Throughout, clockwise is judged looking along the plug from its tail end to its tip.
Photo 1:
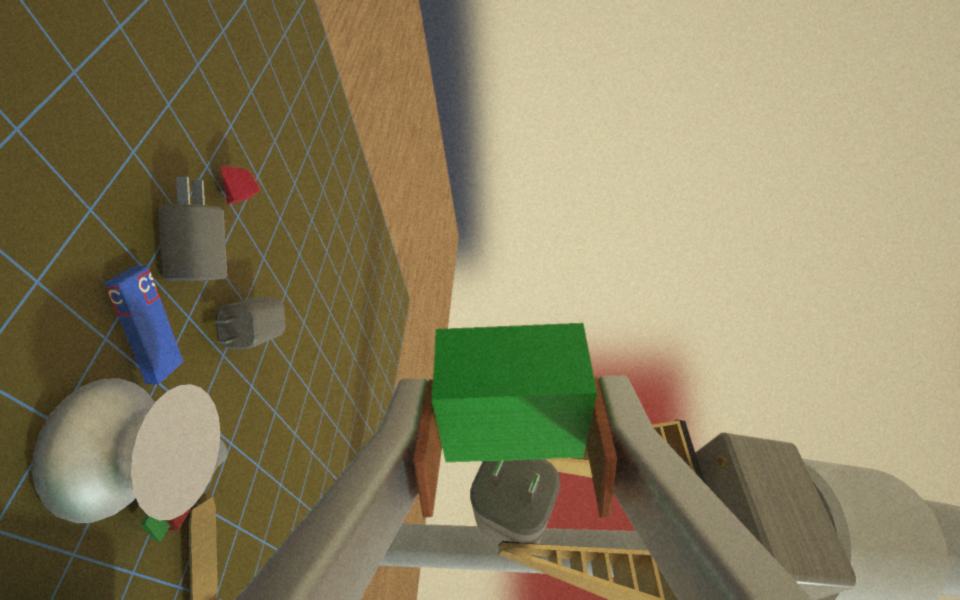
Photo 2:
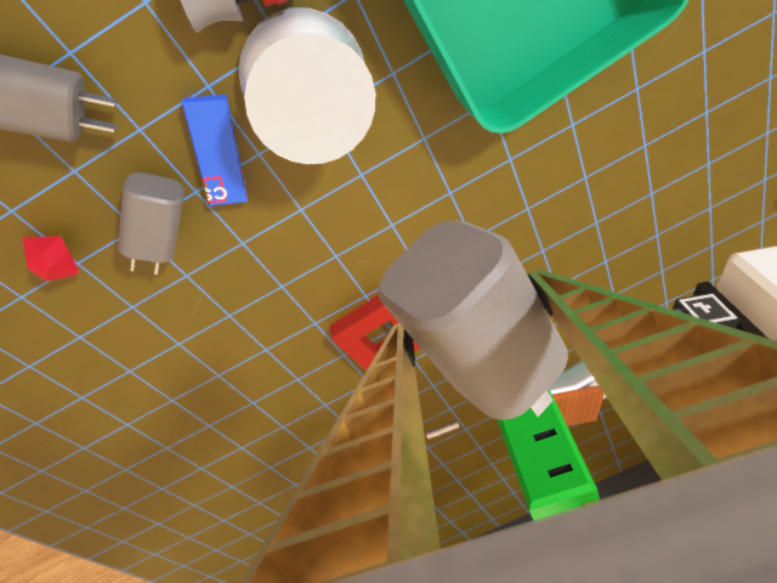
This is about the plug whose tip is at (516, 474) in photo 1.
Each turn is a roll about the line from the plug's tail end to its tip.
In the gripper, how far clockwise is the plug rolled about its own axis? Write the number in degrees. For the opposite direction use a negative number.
-27
